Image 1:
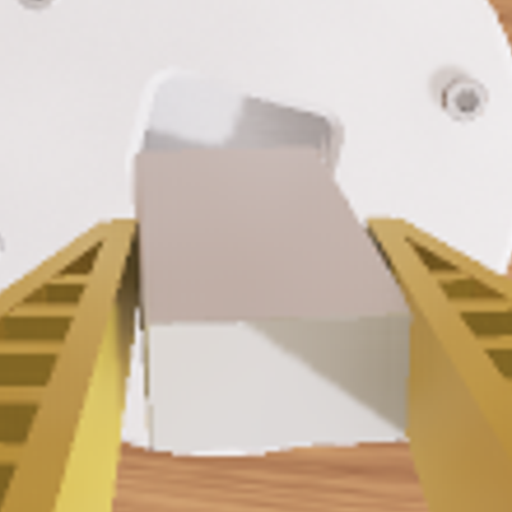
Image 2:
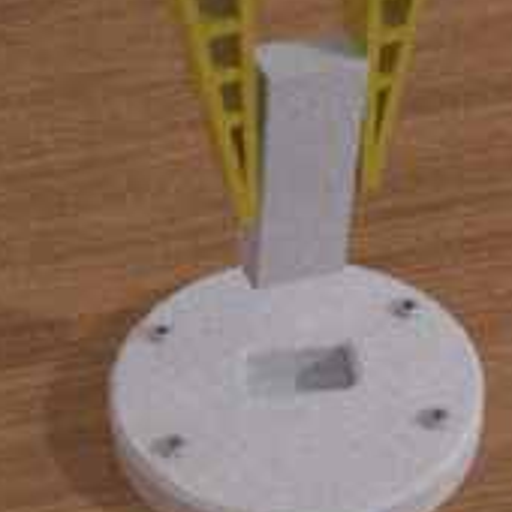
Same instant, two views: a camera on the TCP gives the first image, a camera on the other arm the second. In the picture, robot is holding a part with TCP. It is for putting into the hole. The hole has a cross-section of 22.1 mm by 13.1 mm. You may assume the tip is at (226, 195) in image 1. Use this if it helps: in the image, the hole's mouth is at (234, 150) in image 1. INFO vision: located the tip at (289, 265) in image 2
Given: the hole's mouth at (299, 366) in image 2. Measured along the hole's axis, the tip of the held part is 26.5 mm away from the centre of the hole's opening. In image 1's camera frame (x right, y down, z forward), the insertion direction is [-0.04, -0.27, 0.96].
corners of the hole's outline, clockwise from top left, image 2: (242, 350), (347, 339), (357, 383), (249, 394)
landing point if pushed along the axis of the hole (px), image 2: (292, 364)
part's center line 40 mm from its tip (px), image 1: (272, 347)
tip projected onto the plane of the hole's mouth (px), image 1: (225, 141)
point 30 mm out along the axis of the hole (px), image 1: (237, 215)
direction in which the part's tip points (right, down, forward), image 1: [-0.12, -0.30, 0.95]
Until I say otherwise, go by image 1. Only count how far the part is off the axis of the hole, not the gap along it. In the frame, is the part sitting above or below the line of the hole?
Above
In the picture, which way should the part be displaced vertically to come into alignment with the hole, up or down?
Down
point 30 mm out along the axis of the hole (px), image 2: (296, 253)
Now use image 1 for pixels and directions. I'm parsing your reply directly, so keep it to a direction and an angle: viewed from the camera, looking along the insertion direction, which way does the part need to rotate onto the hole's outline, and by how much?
clockwise 15.1°
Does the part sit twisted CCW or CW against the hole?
It sits twisted 15.1° CCW.
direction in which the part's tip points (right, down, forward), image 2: [-0.06, 0.66, 0.75]
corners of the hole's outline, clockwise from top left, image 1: (159, 74), (338, 121), (308, 223), (132, 178)
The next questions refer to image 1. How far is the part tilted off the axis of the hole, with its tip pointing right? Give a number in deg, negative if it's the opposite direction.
-4.6
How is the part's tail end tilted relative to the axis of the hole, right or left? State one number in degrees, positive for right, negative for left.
4.6
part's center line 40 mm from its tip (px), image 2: (305, 88)
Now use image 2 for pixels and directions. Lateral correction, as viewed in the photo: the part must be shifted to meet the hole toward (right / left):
Right
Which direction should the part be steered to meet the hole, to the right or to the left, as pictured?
It should be steered to the right.
